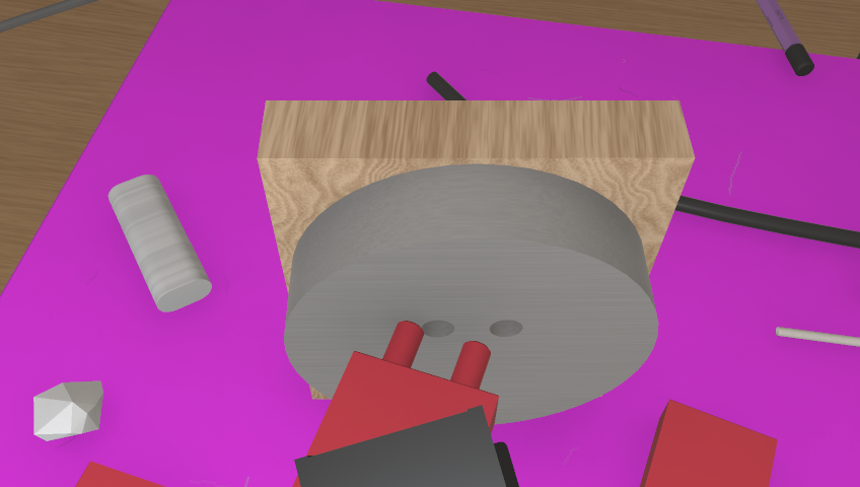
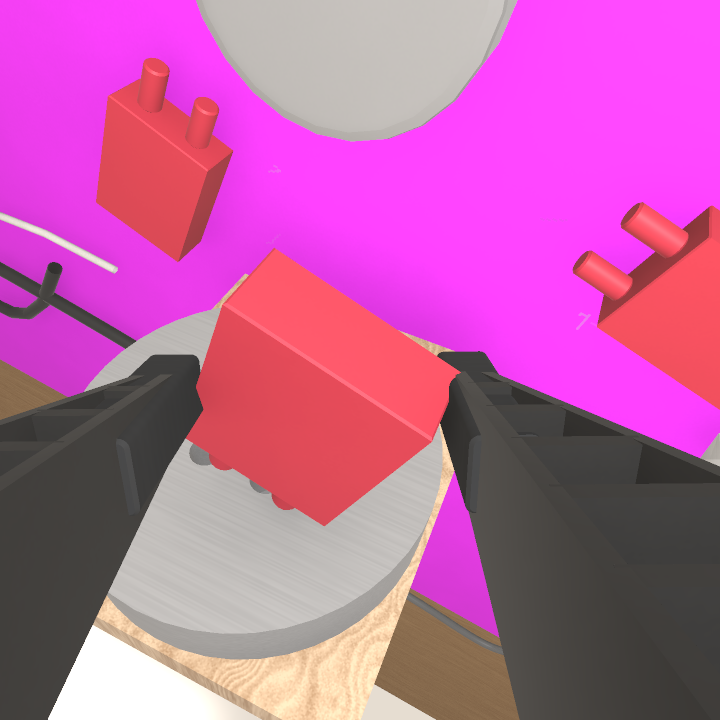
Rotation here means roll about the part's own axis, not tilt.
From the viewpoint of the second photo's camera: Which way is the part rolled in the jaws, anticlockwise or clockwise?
Clockwise
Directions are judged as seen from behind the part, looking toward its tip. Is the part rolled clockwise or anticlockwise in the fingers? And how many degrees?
26° clockwise
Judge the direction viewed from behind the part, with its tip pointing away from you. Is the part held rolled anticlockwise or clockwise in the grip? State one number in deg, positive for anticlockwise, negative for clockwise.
-26
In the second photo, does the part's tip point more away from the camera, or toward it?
Away
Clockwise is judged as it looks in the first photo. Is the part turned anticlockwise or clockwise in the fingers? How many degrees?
26° clockwise
